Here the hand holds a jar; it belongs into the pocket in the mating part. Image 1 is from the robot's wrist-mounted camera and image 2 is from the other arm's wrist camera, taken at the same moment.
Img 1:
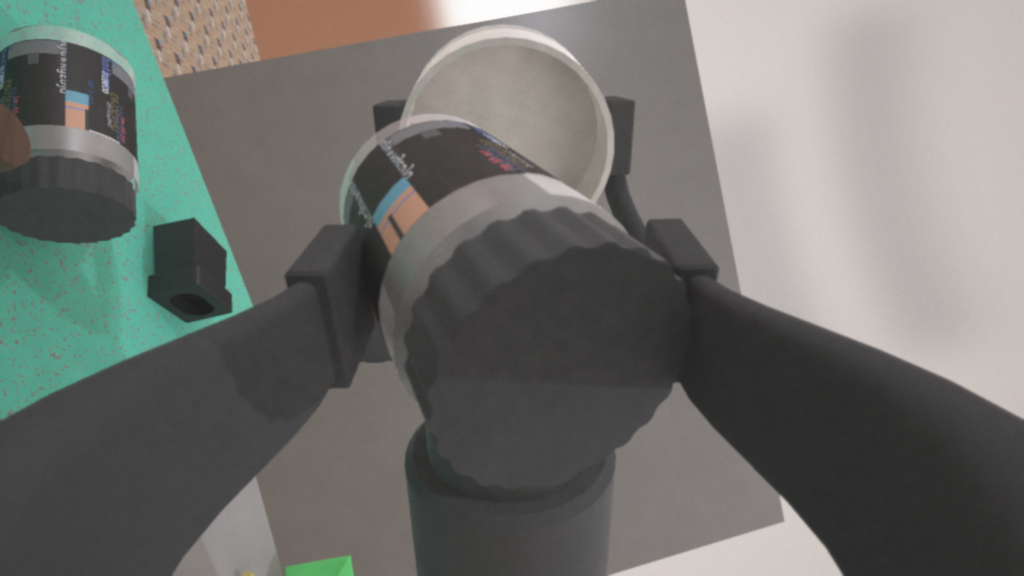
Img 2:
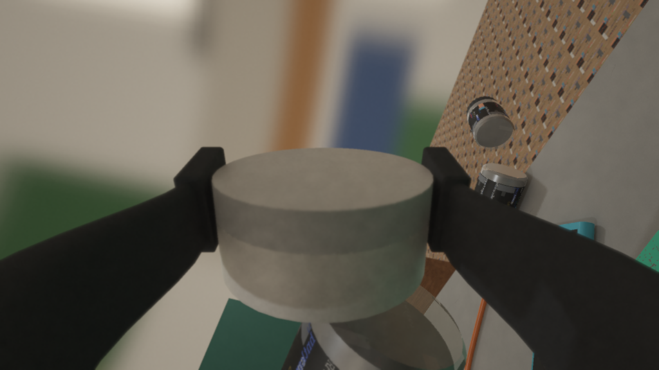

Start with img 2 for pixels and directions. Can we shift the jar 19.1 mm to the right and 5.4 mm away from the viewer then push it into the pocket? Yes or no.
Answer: No. That move goes the wrong way. Tilt the jar's back end 21 degrees to the right, pivoting on its leading end. Shift the jar 19.1 mm to the left and 5.4 mm away from the viewer. Then slide it straight in.
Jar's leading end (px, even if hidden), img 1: (429, 202)
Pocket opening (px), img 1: (506, 155)
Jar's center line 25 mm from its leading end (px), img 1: (464, 245)
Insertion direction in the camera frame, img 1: [-0.05, -0.53, 0.85]
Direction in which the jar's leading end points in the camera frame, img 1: [-0.39, -0.46, 0.79]
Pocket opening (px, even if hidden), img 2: (323, 255)
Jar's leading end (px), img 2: (394, 306)
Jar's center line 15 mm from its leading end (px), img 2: (372, 348)
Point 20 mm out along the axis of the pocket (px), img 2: (324, 316)
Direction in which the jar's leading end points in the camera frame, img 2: [0.35, -0.88, -0.32]
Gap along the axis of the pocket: 10.9 mm
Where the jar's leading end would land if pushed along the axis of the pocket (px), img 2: (397, 270)
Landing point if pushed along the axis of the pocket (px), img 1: (433, 185)

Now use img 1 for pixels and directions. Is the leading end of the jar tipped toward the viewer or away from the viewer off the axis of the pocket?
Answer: Away

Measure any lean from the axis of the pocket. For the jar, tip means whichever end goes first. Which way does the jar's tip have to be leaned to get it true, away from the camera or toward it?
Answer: Toward
